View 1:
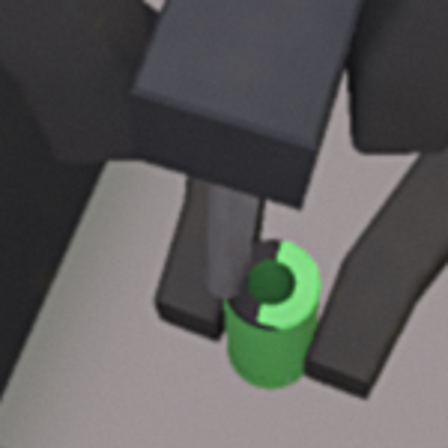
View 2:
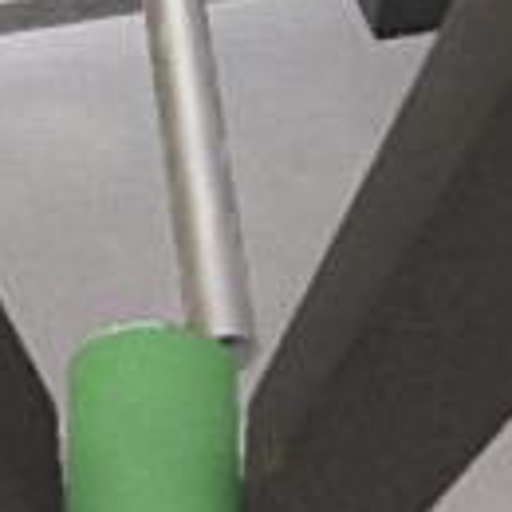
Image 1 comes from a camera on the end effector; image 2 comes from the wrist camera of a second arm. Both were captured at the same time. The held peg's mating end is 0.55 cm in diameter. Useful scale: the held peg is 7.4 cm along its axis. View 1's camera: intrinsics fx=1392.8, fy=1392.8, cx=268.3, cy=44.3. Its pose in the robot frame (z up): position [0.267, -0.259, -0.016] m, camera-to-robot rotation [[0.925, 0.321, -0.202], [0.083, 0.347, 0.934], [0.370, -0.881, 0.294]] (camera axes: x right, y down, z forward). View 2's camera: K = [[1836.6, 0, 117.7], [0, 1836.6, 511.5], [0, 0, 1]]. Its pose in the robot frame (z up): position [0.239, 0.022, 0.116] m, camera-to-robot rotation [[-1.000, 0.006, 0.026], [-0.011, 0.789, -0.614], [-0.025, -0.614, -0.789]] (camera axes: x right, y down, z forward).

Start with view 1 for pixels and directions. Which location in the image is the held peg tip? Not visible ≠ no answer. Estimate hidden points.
(225, 279)

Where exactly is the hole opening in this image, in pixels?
(271, 282)

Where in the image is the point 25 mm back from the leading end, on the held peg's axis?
(231, 218)

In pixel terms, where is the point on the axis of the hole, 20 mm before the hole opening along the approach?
(272, 217)

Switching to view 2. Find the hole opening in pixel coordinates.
(152, 364)

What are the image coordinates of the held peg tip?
(225, 361)

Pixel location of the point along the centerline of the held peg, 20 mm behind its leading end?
(197, 164)

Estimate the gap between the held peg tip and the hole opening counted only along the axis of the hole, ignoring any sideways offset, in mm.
2

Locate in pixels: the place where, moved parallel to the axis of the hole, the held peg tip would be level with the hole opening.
(225, 380)

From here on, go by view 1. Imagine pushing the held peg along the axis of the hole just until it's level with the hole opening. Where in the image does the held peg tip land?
(225, 284)

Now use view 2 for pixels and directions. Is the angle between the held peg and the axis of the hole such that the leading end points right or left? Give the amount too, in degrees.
6° right

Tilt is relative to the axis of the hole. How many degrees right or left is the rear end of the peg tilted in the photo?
6° left.

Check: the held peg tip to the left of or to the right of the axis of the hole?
Right

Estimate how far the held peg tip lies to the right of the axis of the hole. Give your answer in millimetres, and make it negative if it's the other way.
6

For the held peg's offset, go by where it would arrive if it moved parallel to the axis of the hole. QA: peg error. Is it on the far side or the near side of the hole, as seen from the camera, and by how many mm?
Far side, 3 mm

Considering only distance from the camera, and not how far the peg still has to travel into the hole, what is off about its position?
It is too far from the camera

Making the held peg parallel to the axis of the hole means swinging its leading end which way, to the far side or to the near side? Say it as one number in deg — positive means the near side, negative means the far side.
-5

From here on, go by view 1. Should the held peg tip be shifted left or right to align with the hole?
Right

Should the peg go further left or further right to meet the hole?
right

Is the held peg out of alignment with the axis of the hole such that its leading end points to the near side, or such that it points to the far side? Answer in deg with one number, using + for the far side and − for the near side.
7

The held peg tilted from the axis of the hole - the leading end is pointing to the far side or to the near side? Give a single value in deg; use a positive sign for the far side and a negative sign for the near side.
7
